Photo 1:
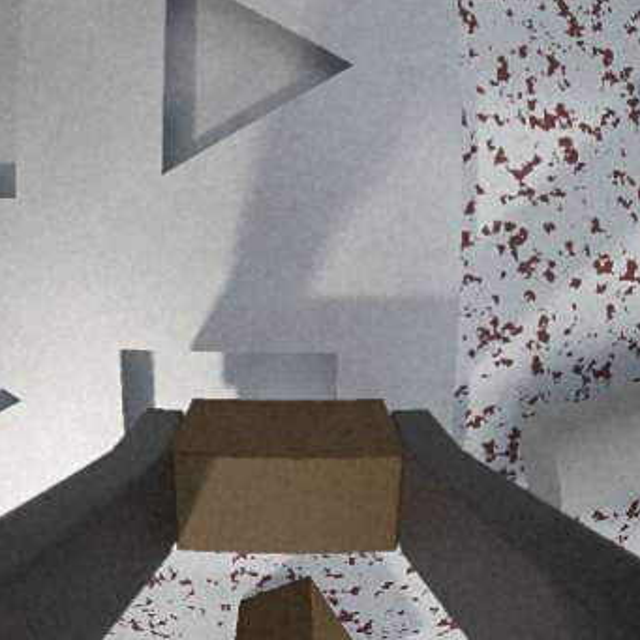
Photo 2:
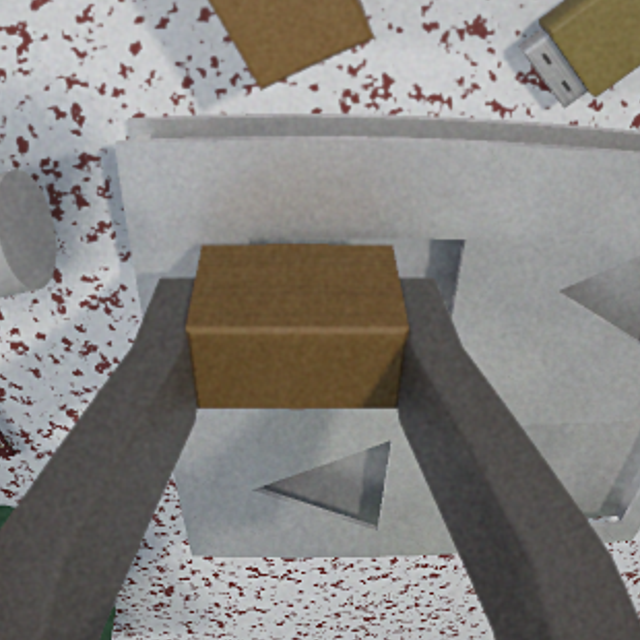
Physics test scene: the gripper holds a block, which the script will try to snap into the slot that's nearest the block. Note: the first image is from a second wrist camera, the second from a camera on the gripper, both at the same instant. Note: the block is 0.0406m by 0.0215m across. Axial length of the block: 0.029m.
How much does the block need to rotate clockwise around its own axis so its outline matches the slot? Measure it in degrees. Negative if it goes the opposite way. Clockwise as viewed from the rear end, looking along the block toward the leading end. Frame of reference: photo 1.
0.0
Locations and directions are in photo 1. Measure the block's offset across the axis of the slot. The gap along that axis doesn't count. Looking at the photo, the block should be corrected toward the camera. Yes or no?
Yes
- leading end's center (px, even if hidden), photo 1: (287, 443)
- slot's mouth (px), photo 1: (227, 413)
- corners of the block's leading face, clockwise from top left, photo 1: (196, 400), (378, 400), (374, 481), (199, 480)
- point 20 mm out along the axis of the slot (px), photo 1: (217, 450)
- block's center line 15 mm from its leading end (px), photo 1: (287, 473)
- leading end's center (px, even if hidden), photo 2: (297, 282)
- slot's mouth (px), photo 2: (355, 290)
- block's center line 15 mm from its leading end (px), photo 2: (297, 326)
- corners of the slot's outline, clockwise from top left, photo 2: (248, 237), (465, 239), (448, 337), (253, 337)
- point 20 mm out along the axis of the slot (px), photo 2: (361, 348)
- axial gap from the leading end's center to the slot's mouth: 4.1 mm
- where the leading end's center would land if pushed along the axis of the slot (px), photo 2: (297, 271)
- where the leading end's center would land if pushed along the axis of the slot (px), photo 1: (287, 436)
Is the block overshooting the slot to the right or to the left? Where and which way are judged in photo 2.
left
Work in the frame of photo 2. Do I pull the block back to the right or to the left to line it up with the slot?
right
